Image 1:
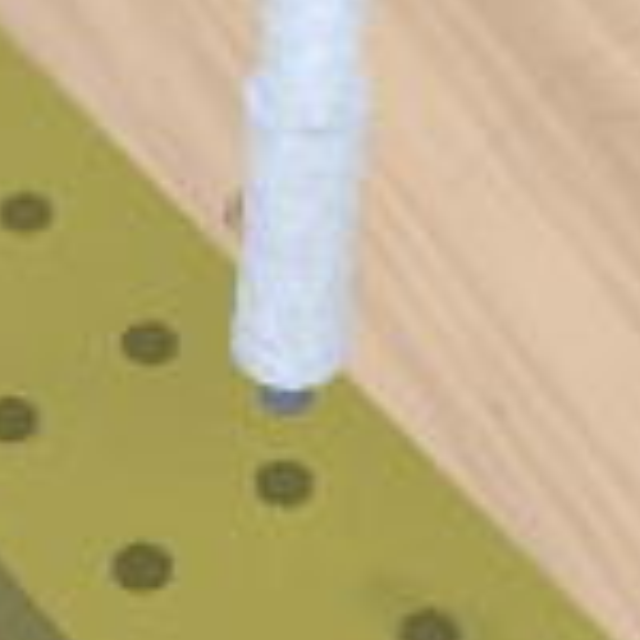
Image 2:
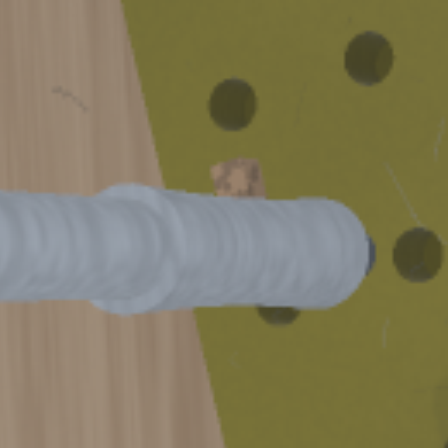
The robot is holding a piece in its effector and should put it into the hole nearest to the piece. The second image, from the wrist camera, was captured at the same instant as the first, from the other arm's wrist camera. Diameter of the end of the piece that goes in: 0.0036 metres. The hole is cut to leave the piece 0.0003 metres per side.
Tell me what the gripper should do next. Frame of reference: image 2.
It's lined up and straight, so push it straight in.
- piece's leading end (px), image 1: [286, 395]
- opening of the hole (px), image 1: [284, 483]
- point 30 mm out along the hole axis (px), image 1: [303, 177]
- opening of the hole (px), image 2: [418, 255]
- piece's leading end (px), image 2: [353, 254]
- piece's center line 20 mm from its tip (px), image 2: [195, 250]
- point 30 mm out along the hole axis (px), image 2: [187, 257]
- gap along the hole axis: 9.3 mm
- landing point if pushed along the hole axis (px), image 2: [415, 253]
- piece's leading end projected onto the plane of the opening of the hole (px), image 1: [280, 483]

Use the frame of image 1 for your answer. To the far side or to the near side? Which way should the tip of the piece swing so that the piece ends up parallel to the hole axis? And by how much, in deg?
far side, 1.2°
